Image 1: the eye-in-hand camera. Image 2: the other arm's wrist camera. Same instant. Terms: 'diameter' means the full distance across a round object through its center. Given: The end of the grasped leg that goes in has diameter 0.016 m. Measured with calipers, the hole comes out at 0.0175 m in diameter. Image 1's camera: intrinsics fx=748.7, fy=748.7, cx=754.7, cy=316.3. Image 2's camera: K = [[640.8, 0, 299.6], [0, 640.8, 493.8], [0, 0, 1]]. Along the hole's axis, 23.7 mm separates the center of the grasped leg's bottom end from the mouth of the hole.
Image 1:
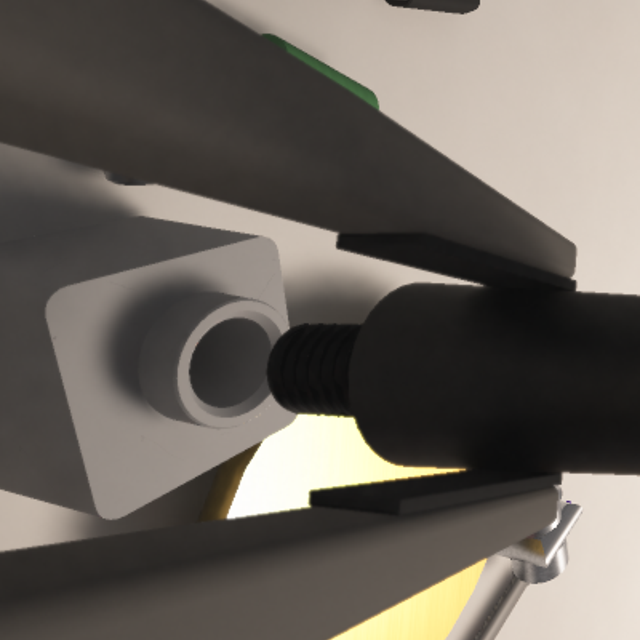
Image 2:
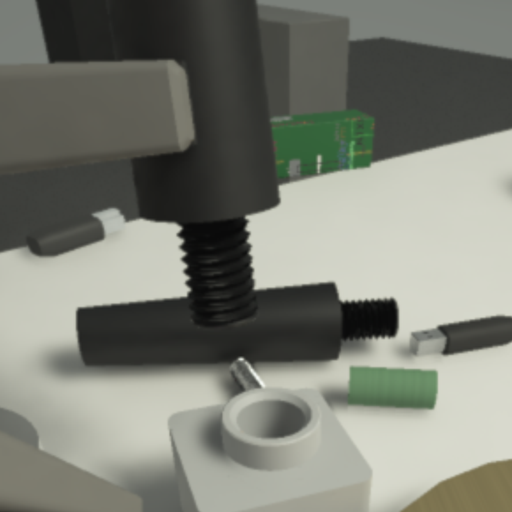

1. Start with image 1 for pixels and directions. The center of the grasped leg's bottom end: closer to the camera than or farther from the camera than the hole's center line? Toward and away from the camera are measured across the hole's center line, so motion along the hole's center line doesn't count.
Closer
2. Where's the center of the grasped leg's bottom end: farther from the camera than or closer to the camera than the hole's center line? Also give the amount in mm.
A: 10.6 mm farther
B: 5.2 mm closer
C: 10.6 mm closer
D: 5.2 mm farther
C
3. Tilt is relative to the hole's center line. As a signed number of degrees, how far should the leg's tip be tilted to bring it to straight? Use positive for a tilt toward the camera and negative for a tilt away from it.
+6.0°
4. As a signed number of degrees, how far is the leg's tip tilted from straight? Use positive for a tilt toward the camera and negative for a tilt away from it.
-6.0°
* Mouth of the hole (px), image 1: (239, 364)
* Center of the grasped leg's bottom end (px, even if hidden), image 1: (305, 368)
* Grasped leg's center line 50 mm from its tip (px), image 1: (565, 380)
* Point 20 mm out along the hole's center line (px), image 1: (328, 383)
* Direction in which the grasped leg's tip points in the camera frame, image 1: [-0.96, -0.02, 0.28]
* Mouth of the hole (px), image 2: (270, 413)
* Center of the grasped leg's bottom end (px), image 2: (225, 318)
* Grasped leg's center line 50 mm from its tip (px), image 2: (189, 56)
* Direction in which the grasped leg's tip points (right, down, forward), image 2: [0.07, 0.83, 0.56]
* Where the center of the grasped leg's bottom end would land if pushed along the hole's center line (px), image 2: (232, 404)
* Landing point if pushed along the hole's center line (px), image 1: (193, 344)
